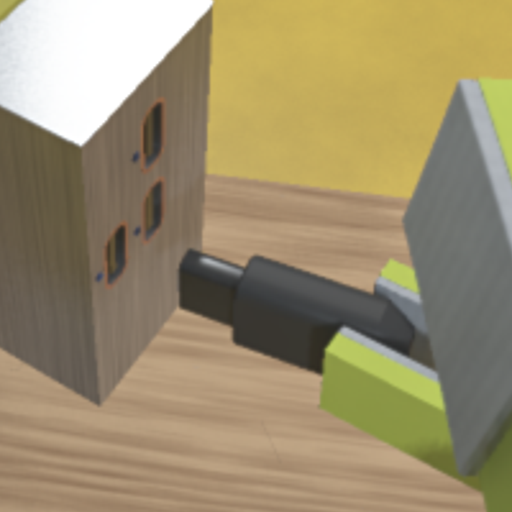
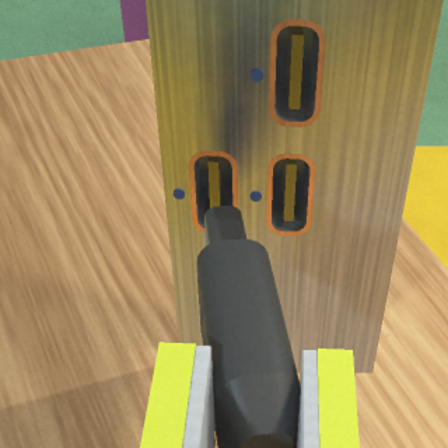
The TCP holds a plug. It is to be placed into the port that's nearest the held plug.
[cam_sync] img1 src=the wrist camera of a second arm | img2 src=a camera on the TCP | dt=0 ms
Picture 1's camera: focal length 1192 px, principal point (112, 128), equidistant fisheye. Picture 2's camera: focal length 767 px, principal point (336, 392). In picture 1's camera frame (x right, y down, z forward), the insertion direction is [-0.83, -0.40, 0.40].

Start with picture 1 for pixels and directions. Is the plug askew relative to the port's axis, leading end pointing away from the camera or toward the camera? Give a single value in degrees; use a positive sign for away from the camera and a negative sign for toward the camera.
-3

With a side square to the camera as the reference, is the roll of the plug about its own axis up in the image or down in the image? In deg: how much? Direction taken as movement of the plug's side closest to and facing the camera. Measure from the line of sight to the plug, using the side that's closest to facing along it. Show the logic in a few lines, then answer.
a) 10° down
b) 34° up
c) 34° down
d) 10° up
Across its leading end, its midline runs from (177, 290) to (190, 267)
Square to the camera, that would run from (179, 293) to (189, 264)
So it's rolled about 34° up in the image
Final answer: b
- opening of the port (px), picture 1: (116, 255)
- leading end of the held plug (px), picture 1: (184, 278)
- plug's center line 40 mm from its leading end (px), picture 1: (384, 348)
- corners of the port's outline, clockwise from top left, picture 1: (124, 220), (126, 267), (108, 289), (105, 242)
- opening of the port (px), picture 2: (214, 194)
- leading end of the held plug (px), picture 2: (223, 243)
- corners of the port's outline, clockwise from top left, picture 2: (193, 155), (232, 156), (233, 230), (197, 229)
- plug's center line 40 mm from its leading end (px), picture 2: (260, 438)
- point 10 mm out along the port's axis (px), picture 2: (212, 231)
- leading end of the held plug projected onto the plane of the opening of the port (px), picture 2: (225, 190)
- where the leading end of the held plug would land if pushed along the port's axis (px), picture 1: (121, 246)
